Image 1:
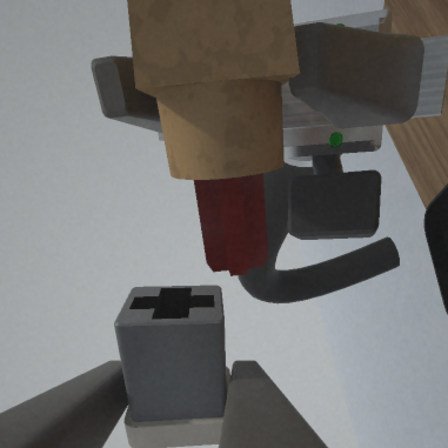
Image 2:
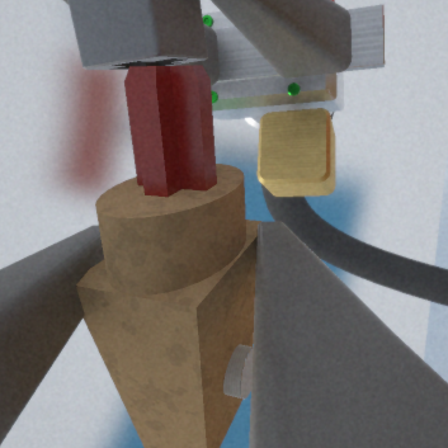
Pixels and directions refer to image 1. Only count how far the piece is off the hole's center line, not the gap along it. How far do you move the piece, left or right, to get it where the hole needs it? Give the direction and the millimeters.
14.0 mm left
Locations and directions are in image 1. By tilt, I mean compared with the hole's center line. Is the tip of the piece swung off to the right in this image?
Yes.
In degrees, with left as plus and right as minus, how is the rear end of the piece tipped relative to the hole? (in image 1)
+6°
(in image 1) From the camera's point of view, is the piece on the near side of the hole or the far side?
The far side.
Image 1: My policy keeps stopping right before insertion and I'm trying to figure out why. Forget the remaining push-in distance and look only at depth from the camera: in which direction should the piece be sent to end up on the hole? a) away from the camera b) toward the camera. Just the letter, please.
b
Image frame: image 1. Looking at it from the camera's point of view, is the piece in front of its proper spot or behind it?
behind
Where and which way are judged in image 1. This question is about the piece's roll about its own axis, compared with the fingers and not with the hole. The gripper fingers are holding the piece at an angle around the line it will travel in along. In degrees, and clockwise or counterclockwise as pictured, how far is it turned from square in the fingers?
19 degrees, counterclockwise
